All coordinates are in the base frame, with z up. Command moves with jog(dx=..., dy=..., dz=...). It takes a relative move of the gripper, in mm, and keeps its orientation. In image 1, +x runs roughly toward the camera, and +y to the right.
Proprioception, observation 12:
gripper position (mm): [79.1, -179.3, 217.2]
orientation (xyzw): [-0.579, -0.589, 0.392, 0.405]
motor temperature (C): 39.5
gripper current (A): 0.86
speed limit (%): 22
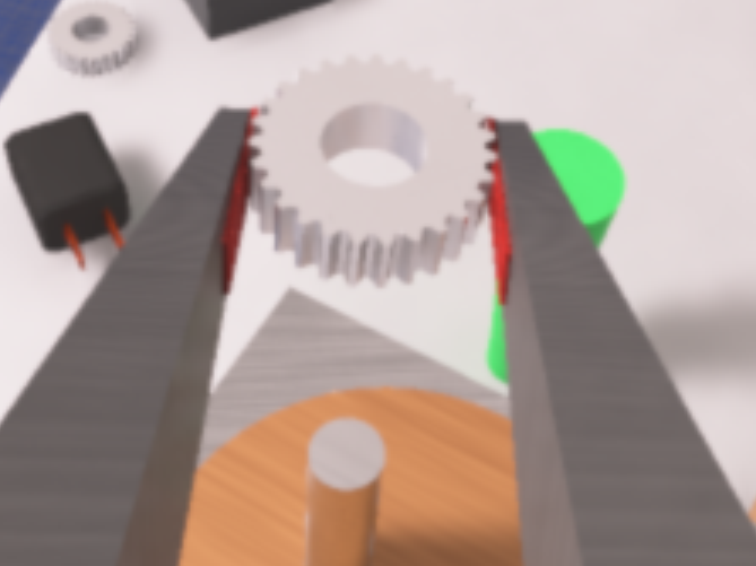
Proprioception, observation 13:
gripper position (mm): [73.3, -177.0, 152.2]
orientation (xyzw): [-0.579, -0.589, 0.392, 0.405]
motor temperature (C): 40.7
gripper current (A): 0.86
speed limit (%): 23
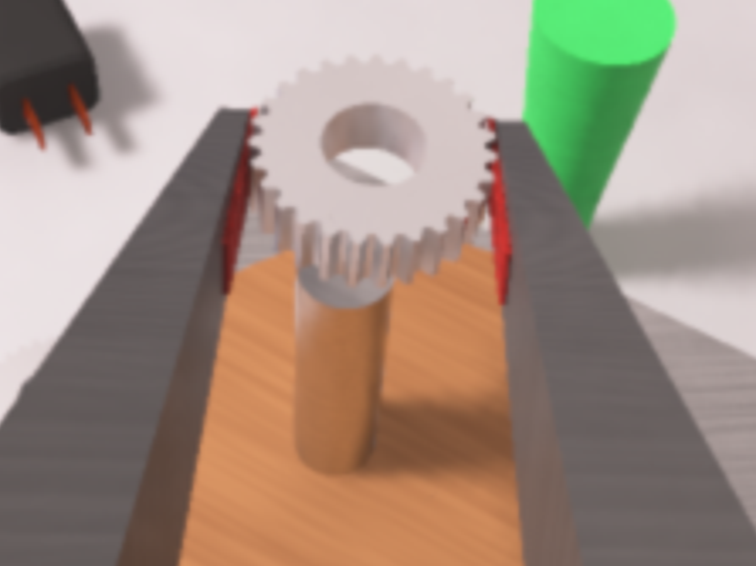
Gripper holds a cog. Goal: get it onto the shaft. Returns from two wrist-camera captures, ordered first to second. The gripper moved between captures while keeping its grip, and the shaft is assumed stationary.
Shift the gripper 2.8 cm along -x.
jog(dx=-28.0, dy=0.0, dz=0.0)

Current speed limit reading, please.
23%

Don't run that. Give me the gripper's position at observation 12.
[79.1, -179.3, 217.2]
